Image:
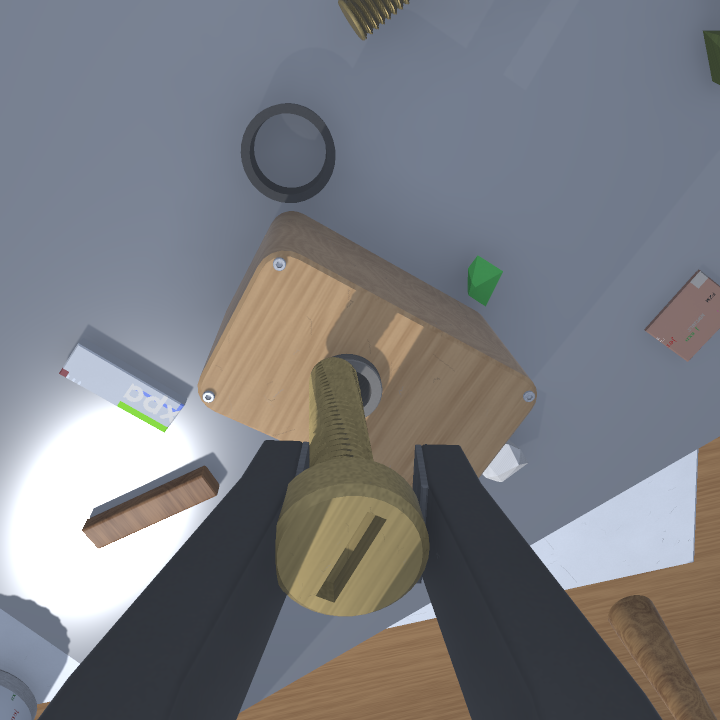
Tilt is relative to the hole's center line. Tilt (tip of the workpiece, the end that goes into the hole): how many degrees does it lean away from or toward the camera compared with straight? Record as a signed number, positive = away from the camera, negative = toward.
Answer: 4.1°
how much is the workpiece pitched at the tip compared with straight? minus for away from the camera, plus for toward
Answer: -4.1°
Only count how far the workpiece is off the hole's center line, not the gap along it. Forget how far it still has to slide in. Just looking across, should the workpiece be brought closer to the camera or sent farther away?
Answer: farther away
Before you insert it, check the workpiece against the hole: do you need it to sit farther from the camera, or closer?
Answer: Farther
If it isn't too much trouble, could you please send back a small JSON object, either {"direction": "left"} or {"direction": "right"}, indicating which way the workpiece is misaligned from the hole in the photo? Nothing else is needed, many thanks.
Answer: {"direction": "left"}
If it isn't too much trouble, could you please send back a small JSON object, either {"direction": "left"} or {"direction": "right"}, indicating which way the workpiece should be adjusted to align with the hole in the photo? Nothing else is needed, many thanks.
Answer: {"direction": "right"}
